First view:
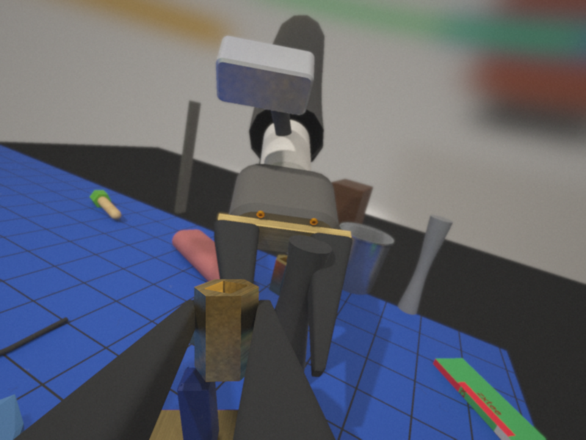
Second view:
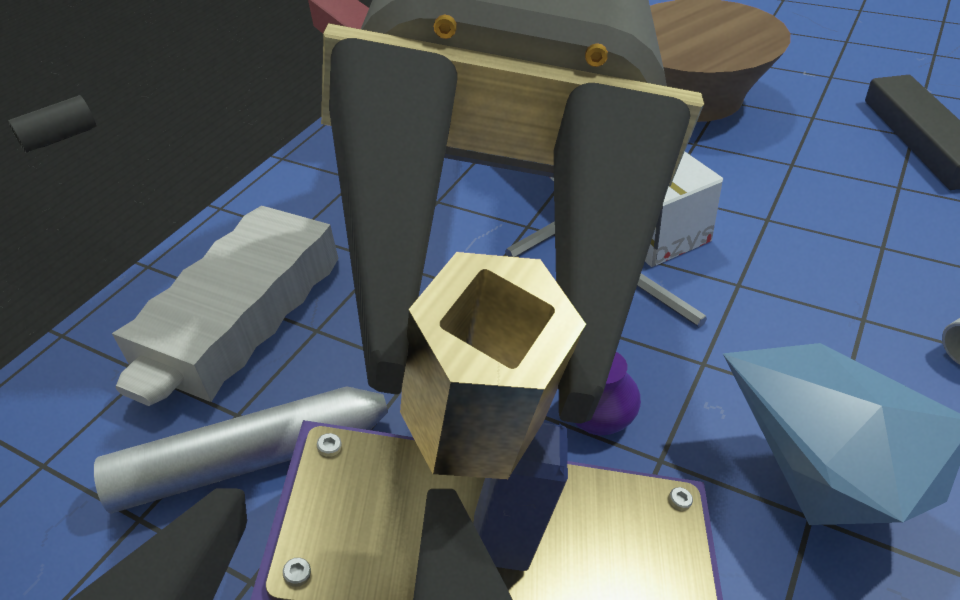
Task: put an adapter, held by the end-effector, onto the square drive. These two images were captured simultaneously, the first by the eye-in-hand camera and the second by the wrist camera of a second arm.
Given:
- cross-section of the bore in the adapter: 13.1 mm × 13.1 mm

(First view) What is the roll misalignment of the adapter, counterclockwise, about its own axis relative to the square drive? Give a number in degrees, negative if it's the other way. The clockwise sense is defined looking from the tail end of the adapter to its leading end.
-25.5

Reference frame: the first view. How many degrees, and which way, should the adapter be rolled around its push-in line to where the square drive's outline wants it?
25.5° counterclockwise.

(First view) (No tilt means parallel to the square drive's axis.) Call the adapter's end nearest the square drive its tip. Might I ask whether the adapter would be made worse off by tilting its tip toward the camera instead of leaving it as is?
Yes

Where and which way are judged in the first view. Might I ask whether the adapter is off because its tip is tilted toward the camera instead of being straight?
Yes

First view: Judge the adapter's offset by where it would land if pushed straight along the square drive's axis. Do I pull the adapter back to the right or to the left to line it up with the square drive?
left

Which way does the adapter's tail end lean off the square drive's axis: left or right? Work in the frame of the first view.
Right

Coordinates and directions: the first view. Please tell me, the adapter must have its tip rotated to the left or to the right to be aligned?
To the right.
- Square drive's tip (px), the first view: [196, 375]
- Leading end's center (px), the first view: [226, 366]
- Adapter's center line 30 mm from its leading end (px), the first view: [226, 295]
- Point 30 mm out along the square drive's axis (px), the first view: [189, 312]
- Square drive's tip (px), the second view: [536, 442]
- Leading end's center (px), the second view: [471, 418]
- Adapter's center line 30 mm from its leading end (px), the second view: [494, 330]
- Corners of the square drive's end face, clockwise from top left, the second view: [510, 415], [563, 424], [564, 470], [507, 461]
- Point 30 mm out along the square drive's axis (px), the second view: [576, 332]
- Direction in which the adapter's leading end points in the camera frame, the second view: [-0.12, 0.56, 0.82]
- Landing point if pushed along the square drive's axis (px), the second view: [468, 432]
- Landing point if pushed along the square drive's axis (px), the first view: [226, 374]

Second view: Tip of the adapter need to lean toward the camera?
Yes

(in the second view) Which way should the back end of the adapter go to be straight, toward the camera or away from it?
Away from the camera, by 11.6°.
